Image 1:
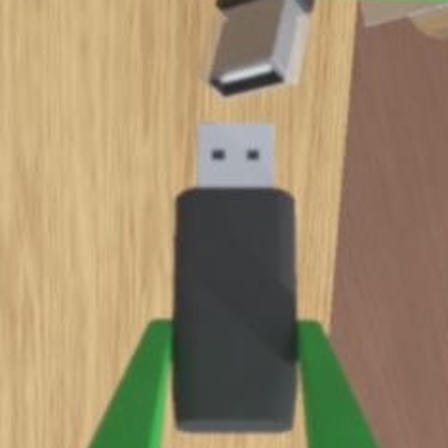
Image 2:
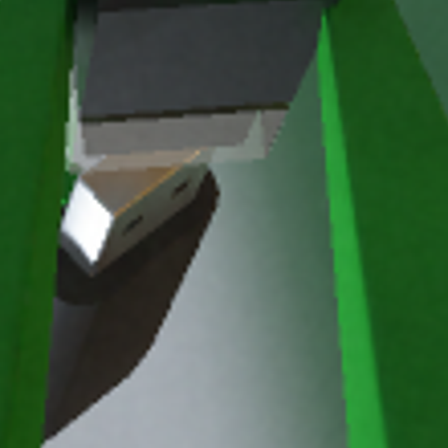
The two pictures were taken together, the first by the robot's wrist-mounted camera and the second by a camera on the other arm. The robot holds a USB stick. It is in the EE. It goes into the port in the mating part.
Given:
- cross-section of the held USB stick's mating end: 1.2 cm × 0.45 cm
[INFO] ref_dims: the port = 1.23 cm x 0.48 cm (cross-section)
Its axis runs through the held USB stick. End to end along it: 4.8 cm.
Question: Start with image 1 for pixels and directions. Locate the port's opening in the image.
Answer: (246, 81)
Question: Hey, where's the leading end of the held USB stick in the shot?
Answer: (235, 129)
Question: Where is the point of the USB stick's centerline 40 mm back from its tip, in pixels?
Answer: (234, 373)
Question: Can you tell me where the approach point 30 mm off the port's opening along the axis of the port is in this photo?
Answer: (208, 244)
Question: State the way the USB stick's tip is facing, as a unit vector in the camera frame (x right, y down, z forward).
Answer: [0.00, -0.95, 0.32]
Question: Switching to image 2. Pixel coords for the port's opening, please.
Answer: (162, 120)
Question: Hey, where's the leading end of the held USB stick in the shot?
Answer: (150, 155)
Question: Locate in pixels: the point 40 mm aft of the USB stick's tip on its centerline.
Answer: (76, 345)
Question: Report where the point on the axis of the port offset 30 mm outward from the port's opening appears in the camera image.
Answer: (131, 220)
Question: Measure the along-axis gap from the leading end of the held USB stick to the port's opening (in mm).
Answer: 9.2 mm
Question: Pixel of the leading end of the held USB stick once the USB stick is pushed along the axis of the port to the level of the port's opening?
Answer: (161, 121)
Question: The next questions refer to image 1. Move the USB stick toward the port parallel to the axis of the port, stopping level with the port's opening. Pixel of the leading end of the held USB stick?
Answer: (246, 81)
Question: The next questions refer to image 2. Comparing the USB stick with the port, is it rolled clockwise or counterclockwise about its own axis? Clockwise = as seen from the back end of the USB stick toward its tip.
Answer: clockwise
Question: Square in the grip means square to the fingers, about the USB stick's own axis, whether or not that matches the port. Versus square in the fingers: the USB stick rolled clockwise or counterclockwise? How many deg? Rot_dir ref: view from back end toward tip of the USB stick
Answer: 0°
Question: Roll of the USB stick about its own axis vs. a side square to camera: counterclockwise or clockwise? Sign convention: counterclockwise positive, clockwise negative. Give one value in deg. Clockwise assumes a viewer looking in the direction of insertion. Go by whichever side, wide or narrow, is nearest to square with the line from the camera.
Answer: 29
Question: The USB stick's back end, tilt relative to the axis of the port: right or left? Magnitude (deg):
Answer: left, 2°
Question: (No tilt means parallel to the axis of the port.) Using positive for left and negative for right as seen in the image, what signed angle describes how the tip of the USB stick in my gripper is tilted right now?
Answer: -2°
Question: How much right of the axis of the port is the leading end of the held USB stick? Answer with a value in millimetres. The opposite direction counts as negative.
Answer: -0.1
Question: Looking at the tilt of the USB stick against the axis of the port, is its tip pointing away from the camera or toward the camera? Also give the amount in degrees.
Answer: away, 12°
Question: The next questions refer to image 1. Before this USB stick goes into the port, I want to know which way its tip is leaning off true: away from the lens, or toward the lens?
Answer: Toward the lens
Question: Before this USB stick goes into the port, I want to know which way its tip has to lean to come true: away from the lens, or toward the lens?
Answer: Away from the lens
